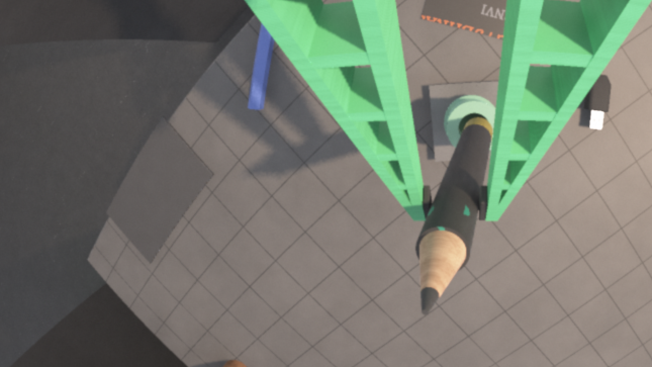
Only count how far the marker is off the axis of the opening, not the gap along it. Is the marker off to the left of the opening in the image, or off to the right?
It's off to the right.
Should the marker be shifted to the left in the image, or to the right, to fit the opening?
It should be shifted to the left.
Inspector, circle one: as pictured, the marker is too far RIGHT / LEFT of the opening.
Right
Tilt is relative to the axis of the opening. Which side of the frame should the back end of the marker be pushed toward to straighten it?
Right
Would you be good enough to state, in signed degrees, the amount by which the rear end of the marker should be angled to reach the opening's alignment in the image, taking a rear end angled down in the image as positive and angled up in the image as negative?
-9°
